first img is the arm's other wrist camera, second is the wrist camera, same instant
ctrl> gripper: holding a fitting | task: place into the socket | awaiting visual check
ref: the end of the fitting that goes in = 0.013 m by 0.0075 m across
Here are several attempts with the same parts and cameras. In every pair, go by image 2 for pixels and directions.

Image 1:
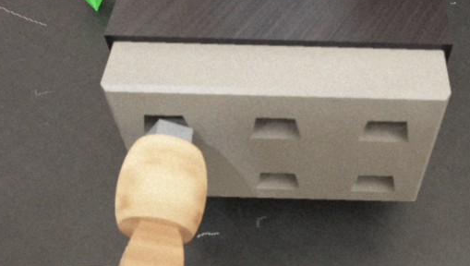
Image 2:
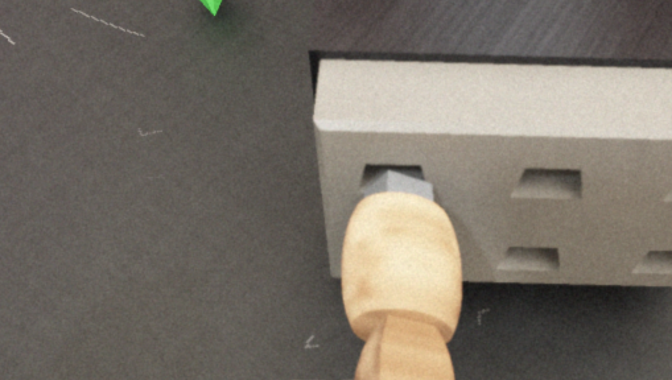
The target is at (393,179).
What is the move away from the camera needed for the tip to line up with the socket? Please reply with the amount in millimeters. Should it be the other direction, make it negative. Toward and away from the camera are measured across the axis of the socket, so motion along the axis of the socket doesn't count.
-1
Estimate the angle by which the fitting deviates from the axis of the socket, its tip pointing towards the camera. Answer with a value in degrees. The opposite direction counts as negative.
0
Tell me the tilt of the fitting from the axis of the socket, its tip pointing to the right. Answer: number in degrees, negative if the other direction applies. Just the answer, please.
-2
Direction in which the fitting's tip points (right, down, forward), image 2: [-0.01, -0.82, 0.57]
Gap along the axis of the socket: 1 mm

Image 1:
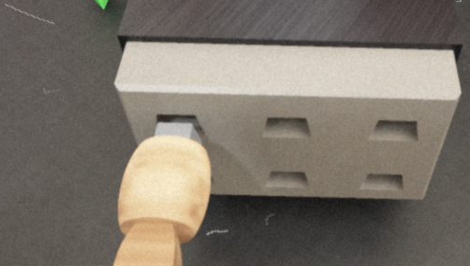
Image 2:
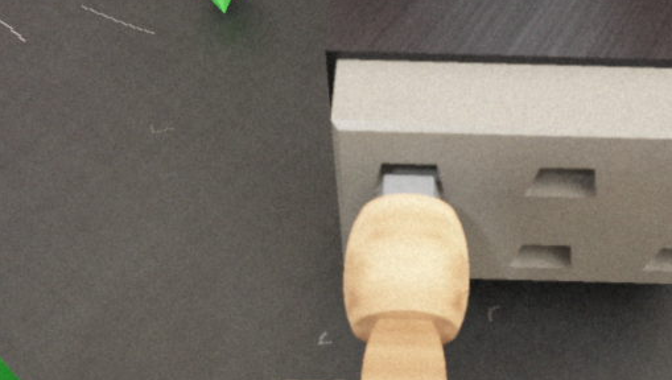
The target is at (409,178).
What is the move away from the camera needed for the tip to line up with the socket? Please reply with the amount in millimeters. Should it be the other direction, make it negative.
0
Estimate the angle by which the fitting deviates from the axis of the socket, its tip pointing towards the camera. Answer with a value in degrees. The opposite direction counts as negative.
0
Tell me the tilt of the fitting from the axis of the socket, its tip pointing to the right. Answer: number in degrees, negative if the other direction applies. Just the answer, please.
0
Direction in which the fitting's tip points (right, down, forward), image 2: [0.02, -0.82, 0.57]
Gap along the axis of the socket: 2 mm

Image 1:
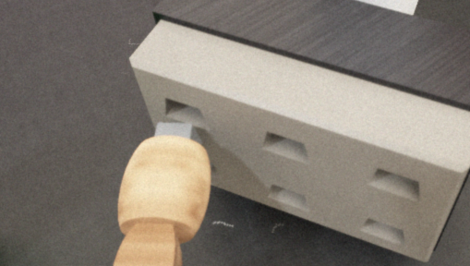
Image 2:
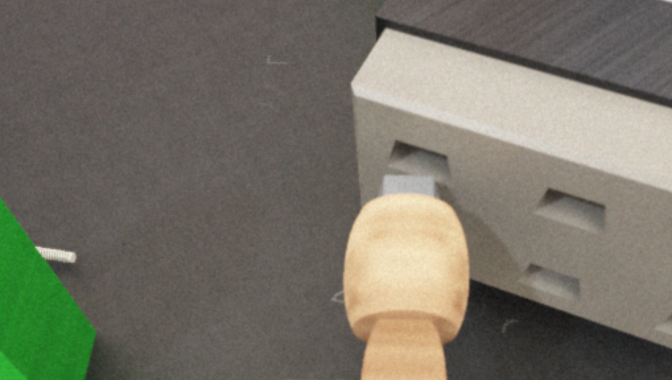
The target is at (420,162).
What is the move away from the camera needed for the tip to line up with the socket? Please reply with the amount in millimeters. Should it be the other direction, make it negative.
-3
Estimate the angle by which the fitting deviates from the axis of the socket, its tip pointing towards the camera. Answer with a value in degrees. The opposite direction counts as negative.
-8
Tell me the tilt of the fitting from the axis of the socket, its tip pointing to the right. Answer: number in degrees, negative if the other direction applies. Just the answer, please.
-20
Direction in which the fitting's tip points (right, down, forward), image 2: [0.02, -0.82, 0.57]
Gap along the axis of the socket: 4 mm

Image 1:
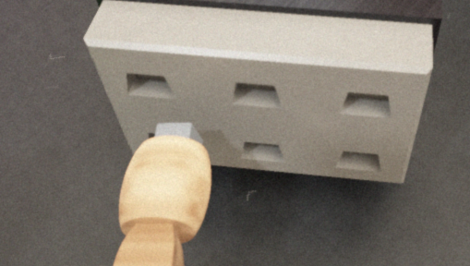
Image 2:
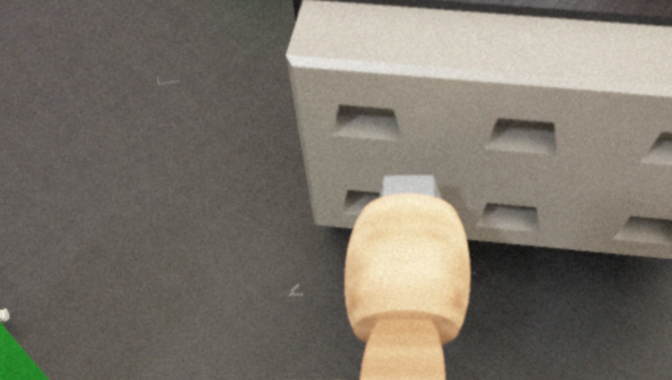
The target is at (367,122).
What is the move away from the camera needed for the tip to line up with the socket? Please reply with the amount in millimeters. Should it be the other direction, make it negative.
-5
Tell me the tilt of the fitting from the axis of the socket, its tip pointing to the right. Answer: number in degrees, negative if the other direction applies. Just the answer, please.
-6
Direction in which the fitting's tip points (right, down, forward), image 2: [0.02, -0.82, 0.57]
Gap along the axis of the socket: 10 mm

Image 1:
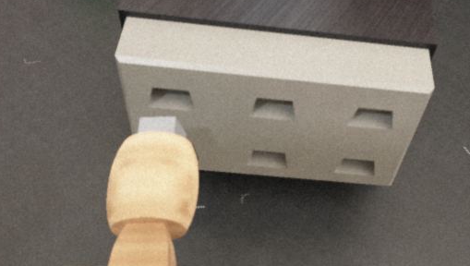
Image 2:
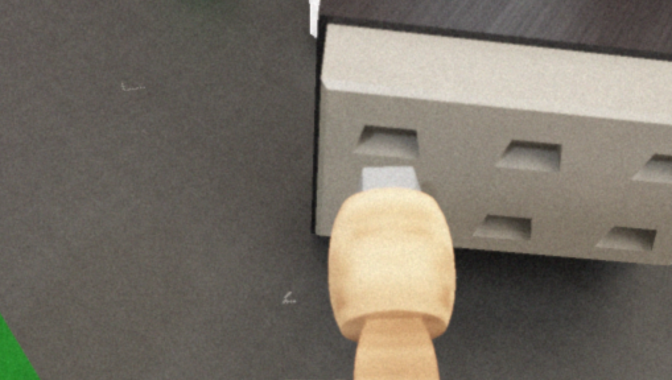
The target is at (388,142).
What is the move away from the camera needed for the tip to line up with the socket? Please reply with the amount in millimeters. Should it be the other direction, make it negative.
+6
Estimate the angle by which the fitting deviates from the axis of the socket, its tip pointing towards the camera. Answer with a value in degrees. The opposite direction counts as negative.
+3
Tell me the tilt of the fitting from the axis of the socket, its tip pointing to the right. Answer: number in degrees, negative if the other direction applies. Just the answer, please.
-4
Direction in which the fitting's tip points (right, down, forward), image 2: [-0.04, -0.86, 0.51]
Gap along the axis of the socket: 15 mm

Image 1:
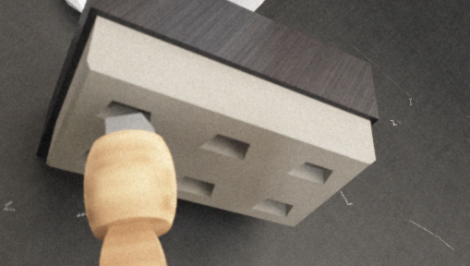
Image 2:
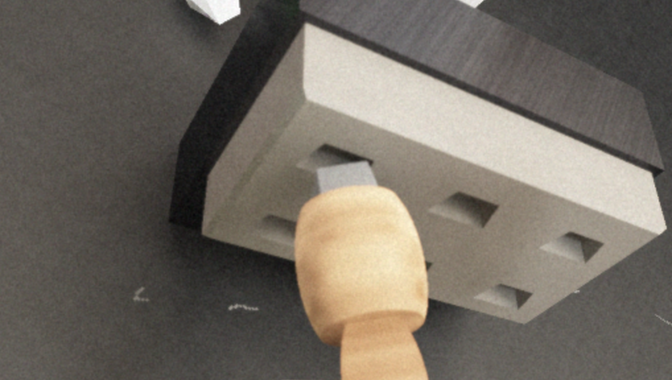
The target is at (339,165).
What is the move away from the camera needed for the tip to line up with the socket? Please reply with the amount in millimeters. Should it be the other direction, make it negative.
+2
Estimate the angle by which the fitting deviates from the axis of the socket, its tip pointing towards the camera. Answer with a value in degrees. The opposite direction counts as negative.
+4
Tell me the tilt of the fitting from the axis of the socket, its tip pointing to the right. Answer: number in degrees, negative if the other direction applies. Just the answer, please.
-9
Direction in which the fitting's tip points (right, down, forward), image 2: [-0.20, -0.86, 0.46]
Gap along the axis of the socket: 4 mm
